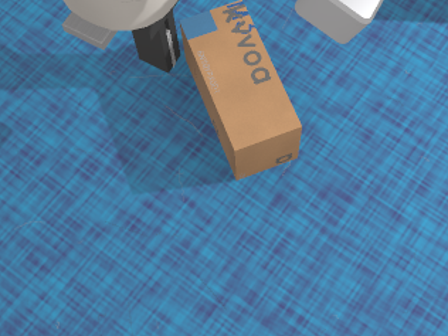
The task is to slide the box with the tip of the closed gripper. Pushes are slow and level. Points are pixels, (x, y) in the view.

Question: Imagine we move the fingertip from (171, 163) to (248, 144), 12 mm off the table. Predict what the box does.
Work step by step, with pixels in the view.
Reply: In the view, it goes mostly right.
The center of mass is at (239, 90). Projected to the push's height, it's at (239, 97).
The push's line passes below the center of mass.
Pushing right, below the center of mass, turns it counterclockwise.
Answer: It slides, and turns counterclockwise by about 25° (seen from above).
